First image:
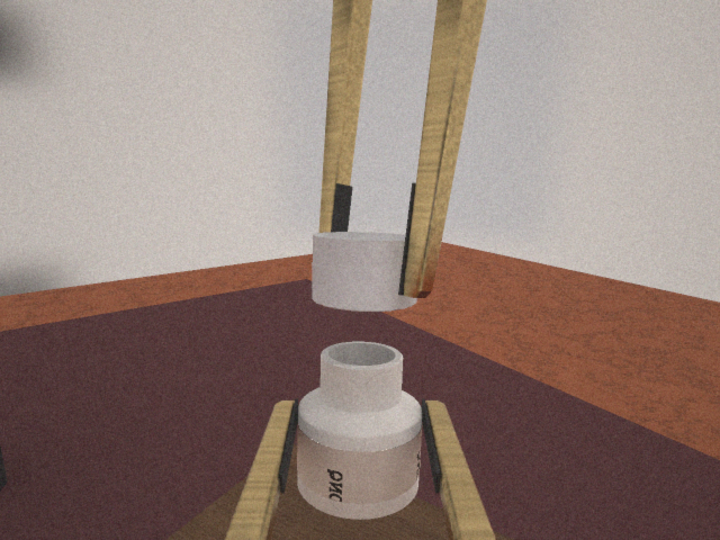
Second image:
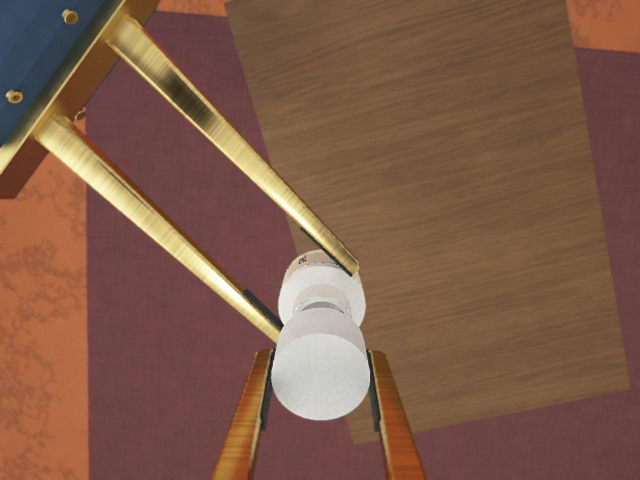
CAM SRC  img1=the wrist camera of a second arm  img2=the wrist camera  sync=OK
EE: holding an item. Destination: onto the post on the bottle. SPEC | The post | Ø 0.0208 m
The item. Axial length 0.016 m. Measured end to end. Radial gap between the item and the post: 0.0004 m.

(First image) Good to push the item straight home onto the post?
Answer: Yes. It's lined up and straight, so slide it straight on.
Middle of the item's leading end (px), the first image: [364, 299]
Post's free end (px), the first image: [361, 353]
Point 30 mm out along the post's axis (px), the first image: [365, 235]
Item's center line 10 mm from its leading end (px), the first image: [365, 259]
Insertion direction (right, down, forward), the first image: [-0.03, 0.99, 0.15]
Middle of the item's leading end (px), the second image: [320, 347]
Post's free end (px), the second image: [321, 325]
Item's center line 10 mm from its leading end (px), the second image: [320, 365]
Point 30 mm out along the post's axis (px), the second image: [321, 378]
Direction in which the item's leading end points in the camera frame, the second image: [0.01, -0.26, 0.96]
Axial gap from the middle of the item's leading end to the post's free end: 14 mm
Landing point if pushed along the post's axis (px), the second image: [321, 325]
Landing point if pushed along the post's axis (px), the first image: [362, 353]
